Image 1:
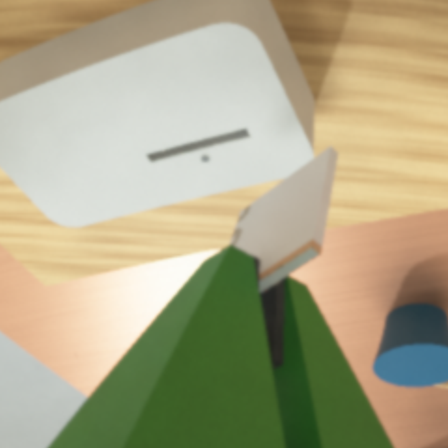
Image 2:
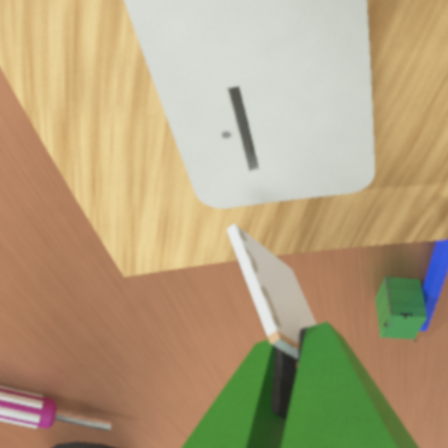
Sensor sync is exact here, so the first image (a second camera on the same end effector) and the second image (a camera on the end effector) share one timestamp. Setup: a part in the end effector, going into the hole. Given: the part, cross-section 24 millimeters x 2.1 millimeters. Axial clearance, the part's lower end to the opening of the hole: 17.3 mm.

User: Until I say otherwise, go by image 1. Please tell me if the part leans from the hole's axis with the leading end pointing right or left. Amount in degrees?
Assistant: 8° right
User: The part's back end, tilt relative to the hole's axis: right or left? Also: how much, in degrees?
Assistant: 8° left
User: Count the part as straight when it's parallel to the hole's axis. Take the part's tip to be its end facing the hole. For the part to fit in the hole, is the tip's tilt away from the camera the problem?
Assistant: Yes
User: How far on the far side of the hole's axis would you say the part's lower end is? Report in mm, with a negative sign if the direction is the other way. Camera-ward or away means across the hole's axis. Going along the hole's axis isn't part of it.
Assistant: -10
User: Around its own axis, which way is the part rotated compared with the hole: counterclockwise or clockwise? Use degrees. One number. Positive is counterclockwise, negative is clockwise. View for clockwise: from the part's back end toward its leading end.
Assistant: +25
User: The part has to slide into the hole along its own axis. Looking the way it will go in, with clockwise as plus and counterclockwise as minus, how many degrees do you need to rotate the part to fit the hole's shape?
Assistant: +25°
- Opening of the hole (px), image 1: (197, 145)
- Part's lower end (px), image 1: (287, 182)
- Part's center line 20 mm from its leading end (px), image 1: (271, 242)
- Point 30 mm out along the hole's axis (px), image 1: (178, 255)
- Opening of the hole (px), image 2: (244, 131)
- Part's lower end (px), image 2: (261, 249)
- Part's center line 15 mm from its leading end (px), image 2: (281, 297)
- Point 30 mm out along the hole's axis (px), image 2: (239, 226)
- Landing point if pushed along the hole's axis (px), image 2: (262, 198)
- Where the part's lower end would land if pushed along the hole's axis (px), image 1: (291, 122)
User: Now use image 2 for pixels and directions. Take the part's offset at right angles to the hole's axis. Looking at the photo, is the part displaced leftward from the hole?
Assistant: No
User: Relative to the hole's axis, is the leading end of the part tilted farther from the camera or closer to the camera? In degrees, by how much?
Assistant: 4° farther
